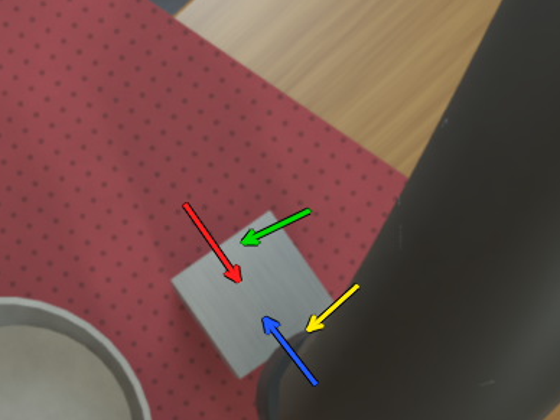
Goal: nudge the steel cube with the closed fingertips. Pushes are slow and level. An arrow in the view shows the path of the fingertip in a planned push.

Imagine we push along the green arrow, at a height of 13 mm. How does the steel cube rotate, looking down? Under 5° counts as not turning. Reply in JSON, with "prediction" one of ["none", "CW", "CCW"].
{"prediction": "CCW"}
